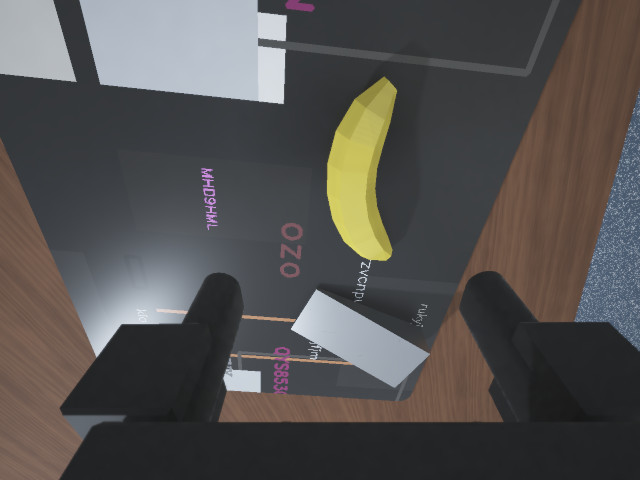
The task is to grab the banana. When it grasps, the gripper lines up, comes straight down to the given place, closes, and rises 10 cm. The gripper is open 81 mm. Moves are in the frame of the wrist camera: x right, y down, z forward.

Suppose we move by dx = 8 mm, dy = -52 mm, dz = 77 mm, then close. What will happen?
It's held firmly, and lifts cleanly.
